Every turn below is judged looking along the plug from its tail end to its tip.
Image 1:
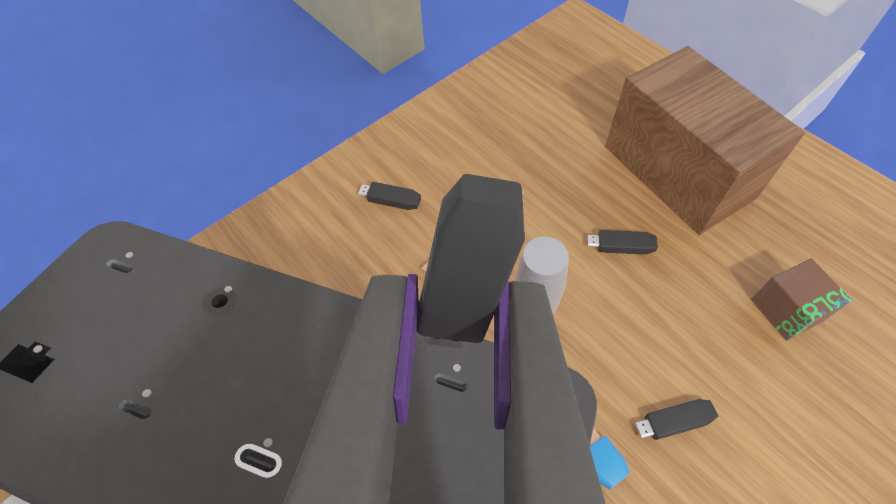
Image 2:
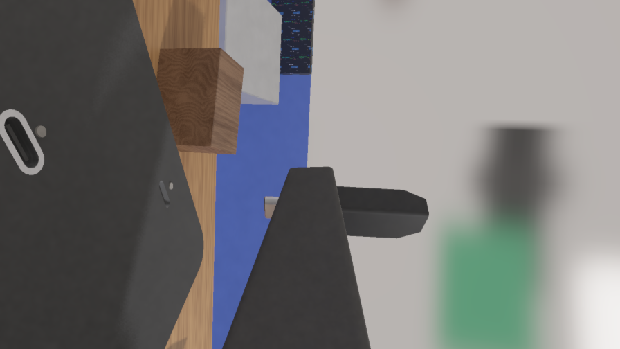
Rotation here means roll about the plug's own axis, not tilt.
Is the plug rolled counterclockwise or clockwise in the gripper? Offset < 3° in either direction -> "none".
none
